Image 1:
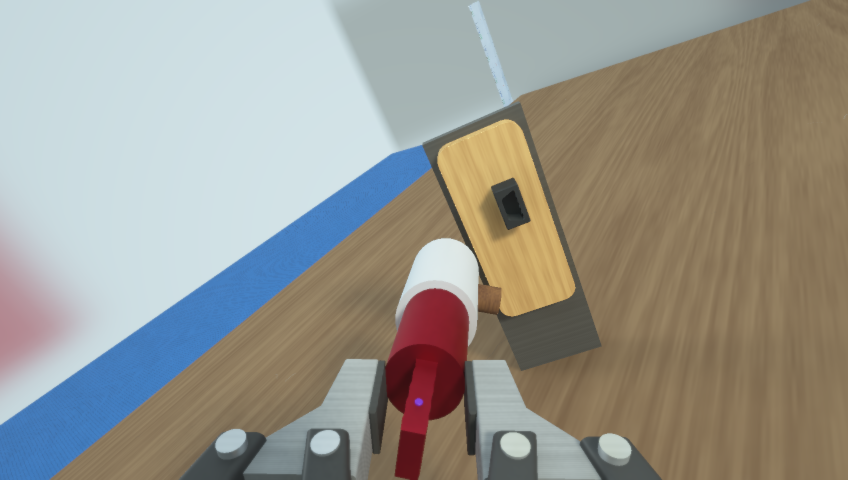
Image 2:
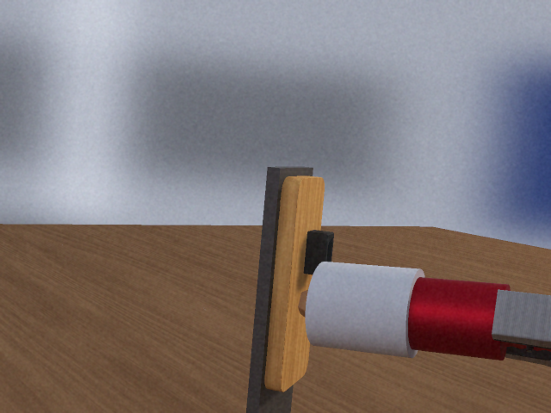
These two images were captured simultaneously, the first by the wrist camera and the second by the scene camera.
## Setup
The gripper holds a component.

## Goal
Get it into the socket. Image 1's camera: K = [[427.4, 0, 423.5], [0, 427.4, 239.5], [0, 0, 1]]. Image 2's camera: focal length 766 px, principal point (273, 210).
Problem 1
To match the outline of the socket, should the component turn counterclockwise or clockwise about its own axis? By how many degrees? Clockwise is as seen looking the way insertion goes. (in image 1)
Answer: Counterclockwise, 30.5°
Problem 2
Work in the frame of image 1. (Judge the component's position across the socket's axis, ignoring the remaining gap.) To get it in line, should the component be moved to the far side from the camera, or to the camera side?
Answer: To the camera side, 15 mm.
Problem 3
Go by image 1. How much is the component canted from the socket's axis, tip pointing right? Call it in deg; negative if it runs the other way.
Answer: 5.0
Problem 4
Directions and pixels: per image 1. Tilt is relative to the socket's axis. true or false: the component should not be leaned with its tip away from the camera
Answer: true
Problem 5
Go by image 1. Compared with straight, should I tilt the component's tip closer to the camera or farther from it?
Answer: Closer to the camera.
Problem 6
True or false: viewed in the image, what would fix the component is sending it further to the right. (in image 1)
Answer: True
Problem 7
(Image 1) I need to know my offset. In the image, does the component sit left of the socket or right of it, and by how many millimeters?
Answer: Left of it, 24 mm
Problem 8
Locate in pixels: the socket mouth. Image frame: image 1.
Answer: (512, 207)
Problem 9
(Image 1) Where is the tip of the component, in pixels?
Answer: (446, 266)
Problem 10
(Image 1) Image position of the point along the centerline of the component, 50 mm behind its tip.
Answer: (427, 362)
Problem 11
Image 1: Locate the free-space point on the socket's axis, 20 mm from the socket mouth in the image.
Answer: (523, 233)
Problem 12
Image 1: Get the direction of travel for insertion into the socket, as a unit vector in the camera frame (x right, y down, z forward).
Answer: [0.03, -0.41, 0.91]
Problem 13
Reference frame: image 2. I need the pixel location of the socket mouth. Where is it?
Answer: (329, 254)
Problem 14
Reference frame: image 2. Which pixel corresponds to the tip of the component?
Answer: (301, 301)
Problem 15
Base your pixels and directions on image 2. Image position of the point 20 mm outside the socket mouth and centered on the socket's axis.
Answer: (390, 262)
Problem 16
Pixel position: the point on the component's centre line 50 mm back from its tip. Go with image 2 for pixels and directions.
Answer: (477, 319)
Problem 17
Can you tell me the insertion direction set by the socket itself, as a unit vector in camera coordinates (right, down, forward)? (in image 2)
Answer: [-0.93, -0.11, 0.34]
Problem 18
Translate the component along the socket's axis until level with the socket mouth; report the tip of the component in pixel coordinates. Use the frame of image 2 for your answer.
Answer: (300, 301)
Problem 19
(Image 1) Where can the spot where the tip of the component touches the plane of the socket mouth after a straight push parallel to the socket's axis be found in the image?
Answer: (446, 265)
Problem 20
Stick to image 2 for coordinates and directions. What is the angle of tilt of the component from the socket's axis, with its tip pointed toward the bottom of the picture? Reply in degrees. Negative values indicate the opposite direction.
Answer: 3.4
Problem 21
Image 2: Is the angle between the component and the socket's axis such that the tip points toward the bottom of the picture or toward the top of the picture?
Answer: Down
